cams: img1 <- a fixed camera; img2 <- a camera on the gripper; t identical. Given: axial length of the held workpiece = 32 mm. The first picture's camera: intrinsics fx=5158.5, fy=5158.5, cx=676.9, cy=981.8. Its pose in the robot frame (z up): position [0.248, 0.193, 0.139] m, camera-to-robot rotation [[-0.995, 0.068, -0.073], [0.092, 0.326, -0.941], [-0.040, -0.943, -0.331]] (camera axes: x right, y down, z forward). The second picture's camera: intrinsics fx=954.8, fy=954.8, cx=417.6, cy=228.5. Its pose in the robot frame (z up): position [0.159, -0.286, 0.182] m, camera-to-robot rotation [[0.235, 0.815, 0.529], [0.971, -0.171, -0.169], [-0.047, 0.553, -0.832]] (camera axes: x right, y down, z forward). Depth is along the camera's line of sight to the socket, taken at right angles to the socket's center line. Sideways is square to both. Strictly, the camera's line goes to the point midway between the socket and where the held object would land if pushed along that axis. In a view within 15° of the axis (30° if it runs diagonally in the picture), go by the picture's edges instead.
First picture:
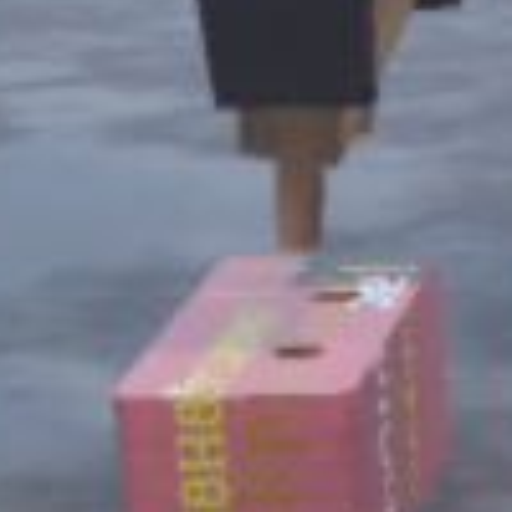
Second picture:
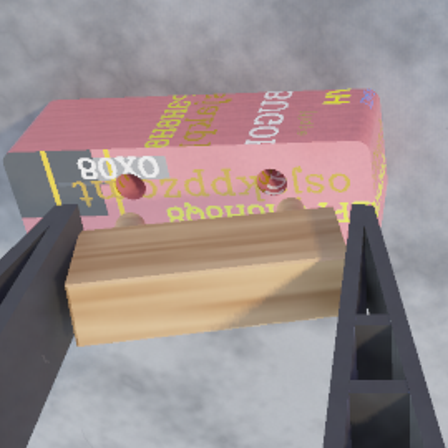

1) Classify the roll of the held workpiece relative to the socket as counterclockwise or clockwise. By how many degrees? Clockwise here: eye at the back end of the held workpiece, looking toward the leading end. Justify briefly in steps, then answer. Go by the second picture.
Across its leading end, its midline runs from (116, 226) to (304, 207)
Matched to the socket, that would run from (117, 231) to (303, 203)
So it's rolled about 3° clockwise
Final answer: clockwise, 3°
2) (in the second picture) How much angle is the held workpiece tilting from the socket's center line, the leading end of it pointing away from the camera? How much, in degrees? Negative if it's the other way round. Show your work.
Leading end at (211, 216)
30 mm back along its center line: (214, 294)
If it were straight, that would be at (167, 322)
The difference has a component of 37.8 px closer to the camera
At about 4.98 px/mm, that's 37.8 / 4.98 = 7.6 mm
Its back end leans asin(7.6 / 30) = 15° that way, so its leading end points farther from the camera
Final answer: 15
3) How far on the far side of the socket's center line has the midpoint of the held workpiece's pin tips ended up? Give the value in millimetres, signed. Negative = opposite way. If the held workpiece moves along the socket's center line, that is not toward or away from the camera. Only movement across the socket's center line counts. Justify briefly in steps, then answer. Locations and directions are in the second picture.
The second picture: leading end at (211, 216), socket at (200, 184)
The first picture: leading end at (324, 186), socket at (318, 323)
Let g be the gap along the axis, d the offset away from the second picture's camera, and s the offset to the right in the second picture
s ≈ 4.3 mm
In the second picture it looks 4.5 mm out along the axis: 0.57 g + 0.82 d - 0.02 s = 4.5
In the first picture it looks 14.4 mm out along the axis: 0.98 g + 0.13 d - 0.16 s = 14.4
Solving: g = 16.1 mm, d = -5.6 mm
Final answer: -5.6
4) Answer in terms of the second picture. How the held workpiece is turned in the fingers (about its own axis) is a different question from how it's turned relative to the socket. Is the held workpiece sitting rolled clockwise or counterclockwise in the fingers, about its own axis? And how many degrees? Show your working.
Across its leading end, its midline runs from (116, 226) to (304, 207)
Square in the fingers, that would run from (116, 224) to (304, 209)
So it's rolled about 1° counterclockwise
Final answer: counterclockwise, 1°
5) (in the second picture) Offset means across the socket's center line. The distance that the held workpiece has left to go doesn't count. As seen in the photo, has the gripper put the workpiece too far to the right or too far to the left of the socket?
It has put it too far to the right.
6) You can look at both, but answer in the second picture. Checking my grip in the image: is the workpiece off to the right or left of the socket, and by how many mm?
Right, 4.3 mm
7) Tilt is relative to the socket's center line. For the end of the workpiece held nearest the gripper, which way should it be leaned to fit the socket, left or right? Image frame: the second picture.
left
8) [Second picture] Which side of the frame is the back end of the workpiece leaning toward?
Right
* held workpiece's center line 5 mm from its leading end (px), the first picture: (326, 143)
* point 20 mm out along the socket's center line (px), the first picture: (306, 139)
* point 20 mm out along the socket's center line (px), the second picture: (174, 242)
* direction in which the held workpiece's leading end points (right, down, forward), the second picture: [-0.21, -0.40, 0.89]
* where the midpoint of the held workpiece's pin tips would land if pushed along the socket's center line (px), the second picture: (230, 171)
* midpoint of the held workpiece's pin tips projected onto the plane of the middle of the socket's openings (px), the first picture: (333, 336)
